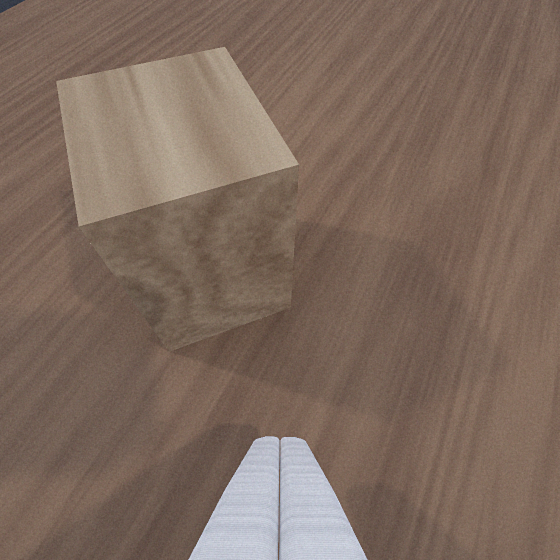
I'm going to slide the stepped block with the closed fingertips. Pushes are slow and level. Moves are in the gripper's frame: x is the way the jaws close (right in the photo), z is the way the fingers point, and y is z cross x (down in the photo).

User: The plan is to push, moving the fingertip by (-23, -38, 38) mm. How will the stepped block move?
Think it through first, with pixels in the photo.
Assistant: The push goes from (279, 444) to (211, 267).
In the photo, it goes mostly up.
The center of mass is at (188, 201). Projected to the push's height, it's at (191, 212).
The push's line passes through the center of mass.
Pushing up, through the center of mass, slides it with almost no turn.
Answer: It slides along with almost no turn.

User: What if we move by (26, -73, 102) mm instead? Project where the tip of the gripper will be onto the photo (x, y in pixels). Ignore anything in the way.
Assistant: (338, 169)

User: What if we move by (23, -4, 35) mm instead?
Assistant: (349, 367)
